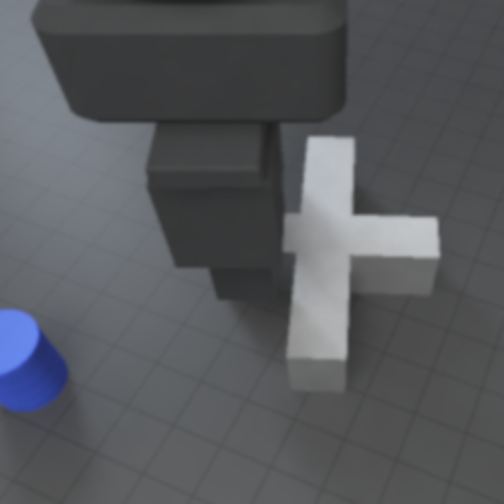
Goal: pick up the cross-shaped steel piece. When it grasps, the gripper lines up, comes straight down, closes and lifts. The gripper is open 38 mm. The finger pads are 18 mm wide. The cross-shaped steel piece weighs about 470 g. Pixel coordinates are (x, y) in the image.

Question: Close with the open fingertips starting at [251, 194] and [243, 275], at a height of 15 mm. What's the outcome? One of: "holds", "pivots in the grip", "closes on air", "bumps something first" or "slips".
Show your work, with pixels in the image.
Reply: Way in: clear.
The fingers overlap it by 6 mm from their tips.
Width at the pads: 19 mm
Once gripped, the pads press on it head-on.
Weight: about 470 g
Center of mass: [325, 253], 28 mm horizontally from the middle of where it's gripped
The pads can hold that.
Answer: holds
